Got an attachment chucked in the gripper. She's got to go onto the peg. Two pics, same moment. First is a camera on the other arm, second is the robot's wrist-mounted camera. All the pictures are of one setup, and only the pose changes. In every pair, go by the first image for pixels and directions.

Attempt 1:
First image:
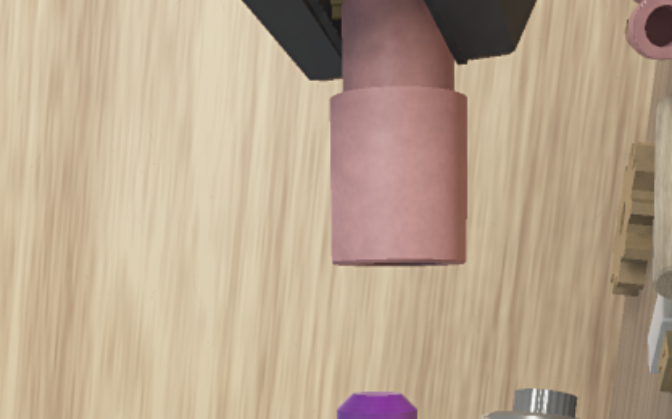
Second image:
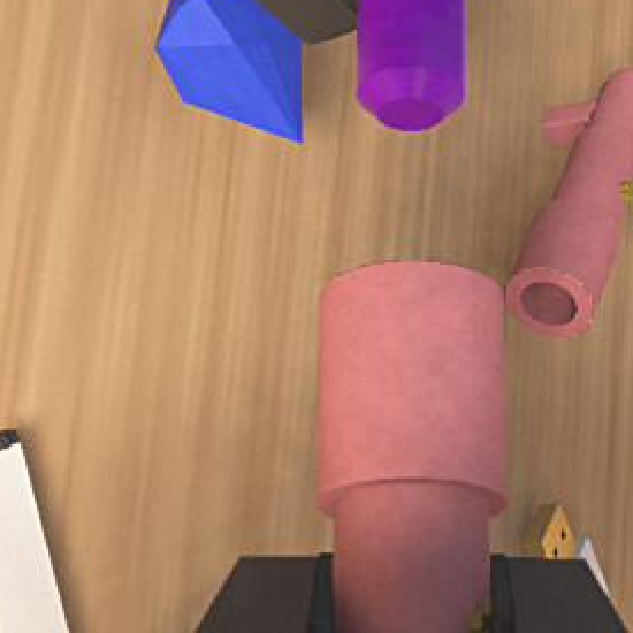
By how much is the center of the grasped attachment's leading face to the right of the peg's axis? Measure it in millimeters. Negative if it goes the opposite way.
+2.8
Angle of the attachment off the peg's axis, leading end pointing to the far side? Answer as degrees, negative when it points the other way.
0

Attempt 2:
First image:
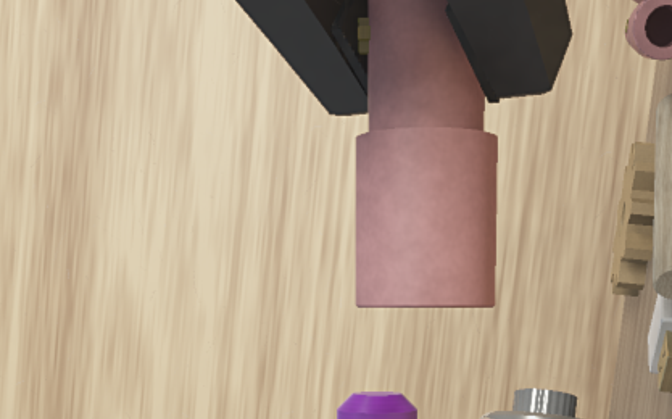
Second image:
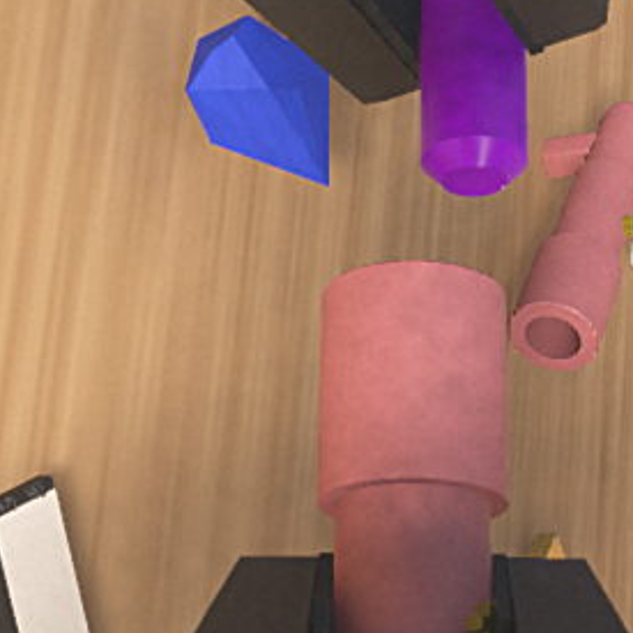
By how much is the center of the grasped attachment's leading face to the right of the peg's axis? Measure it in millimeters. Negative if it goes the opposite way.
+6.0
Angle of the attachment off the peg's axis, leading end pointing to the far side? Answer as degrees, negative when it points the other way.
0

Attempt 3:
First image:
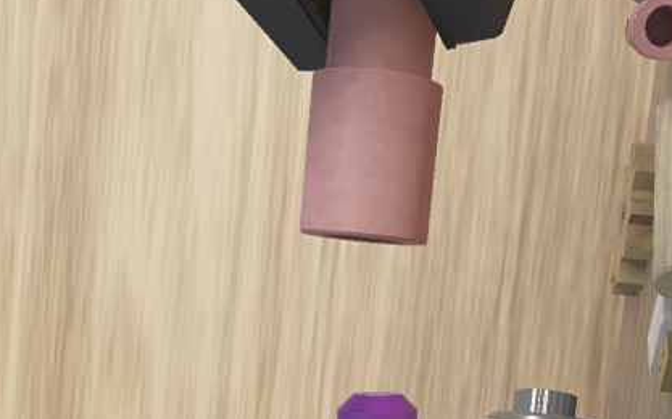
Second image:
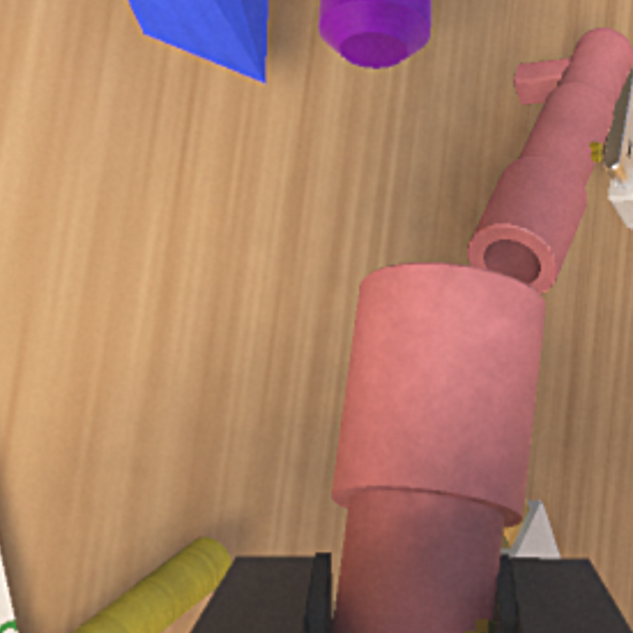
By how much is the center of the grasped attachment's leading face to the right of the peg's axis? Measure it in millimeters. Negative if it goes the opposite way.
-1.8
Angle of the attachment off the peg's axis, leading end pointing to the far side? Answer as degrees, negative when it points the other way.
0

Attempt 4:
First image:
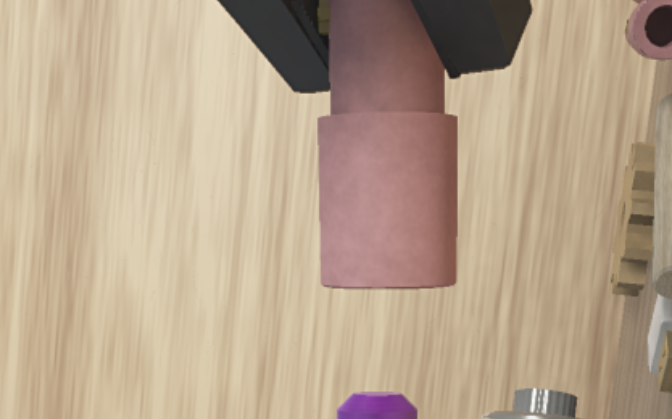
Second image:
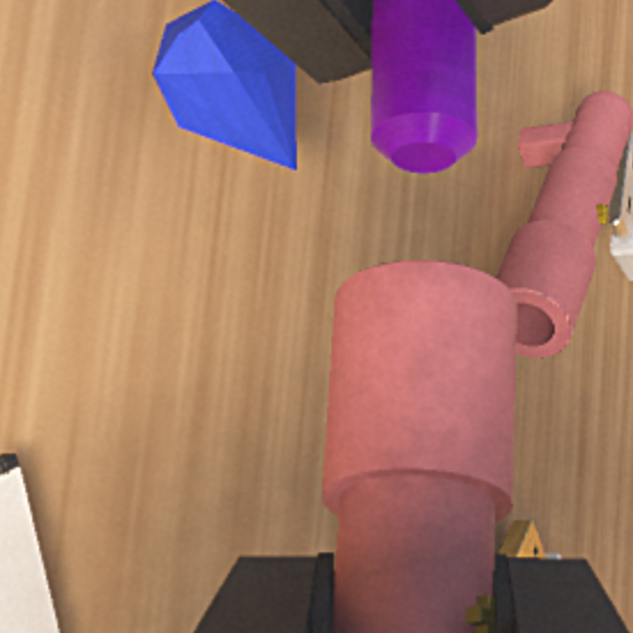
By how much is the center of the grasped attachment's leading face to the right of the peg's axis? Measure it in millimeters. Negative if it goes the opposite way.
+1.5
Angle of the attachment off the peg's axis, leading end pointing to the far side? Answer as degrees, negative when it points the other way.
+5

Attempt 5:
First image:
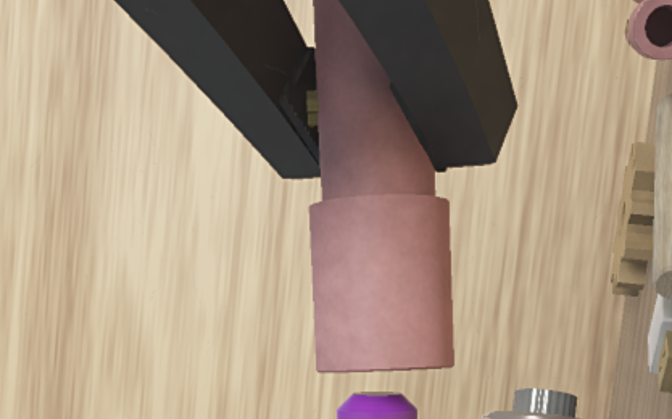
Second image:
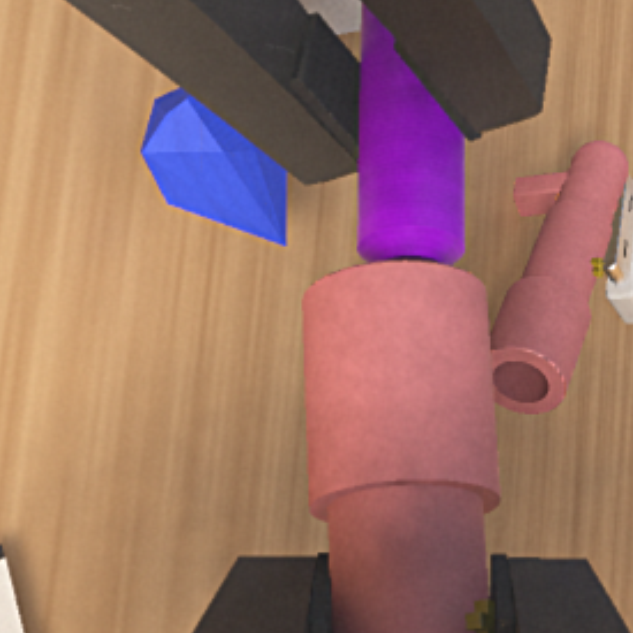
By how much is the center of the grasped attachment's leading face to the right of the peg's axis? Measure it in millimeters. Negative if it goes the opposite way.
+1.0
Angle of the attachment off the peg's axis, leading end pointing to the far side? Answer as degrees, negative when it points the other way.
-2
